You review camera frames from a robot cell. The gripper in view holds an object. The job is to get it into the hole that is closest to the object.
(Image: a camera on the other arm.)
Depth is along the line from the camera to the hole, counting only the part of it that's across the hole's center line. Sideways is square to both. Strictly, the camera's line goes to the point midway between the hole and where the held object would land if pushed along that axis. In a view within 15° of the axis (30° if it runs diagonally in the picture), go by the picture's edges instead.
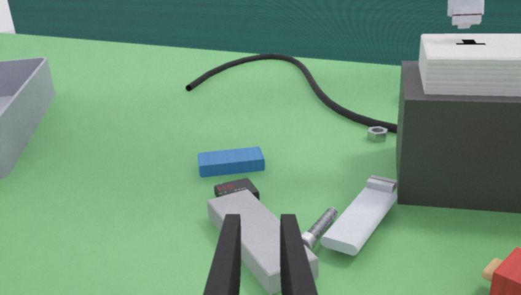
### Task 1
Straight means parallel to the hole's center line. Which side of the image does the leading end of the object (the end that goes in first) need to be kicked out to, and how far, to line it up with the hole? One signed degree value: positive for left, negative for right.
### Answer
4°
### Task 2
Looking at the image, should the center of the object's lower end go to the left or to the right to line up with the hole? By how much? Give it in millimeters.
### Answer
Right, 3.2 mm
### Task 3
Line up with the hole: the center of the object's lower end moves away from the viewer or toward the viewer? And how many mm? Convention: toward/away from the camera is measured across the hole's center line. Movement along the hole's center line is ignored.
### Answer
Unclear from this view: probably between 10.0 mm toward and 1.0 mm away. I'd look again from closer, or from another side.
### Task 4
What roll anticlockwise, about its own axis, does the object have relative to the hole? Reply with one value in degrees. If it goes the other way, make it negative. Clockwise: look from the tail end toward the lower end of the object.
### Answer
-2
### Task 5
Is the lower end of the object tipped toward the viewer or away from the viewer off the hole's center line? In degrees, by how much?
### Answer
Toward, 22 degrees
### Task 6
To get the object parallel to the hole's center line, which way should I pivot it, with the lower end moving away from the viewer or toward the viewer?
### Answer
Away
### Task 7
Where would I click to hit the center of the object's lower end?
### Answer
(465, 25)
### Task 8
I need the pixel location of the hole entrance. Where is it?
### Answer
(469, 42)
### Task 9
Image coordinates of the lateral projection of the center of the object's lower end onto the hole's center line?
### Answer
(471, 27)
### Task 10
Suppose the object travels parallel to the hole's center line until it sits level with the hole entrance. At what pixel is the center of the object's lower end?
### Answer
(463, 40)
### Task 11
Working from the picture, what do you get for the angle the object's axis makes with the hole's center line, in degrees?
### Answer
23 degrees
